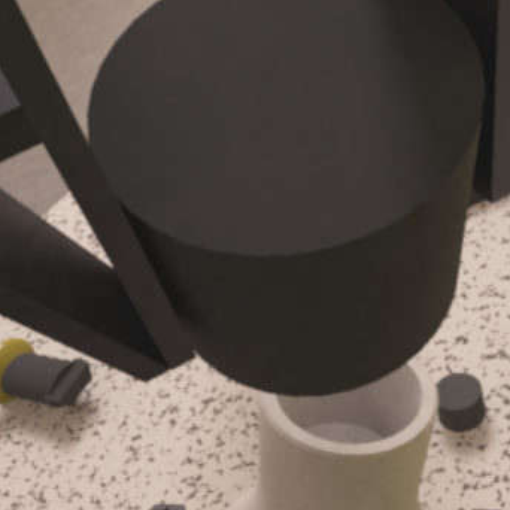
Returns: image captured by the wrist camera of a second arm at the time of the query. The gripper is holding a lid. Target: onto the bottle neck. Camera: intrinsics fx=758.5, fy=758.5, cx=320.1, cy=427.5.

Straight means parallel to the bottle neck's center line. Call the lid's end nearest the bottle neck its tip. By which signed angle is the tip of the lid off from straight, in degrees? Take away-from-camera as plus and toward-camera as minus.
+20°

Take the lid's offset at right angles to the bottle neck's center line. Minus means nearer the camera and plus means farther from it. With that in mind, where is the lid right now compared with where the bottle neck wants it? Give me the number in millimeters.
-1.3 mm

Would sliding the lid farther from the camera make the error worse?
No

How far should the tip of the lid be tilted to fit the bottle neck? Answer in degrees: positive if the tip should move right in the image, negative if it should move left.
-6°

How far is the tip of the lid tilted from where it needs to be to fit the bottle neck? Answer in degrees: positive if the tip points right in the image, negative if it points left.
+6°

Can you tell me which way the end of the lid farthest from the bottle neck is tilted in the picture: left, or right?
Left

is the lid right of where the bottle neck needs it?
no

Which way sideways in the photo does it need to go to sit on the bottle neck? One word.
right

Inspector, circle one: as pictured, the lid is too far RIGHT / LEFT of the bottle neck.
Left
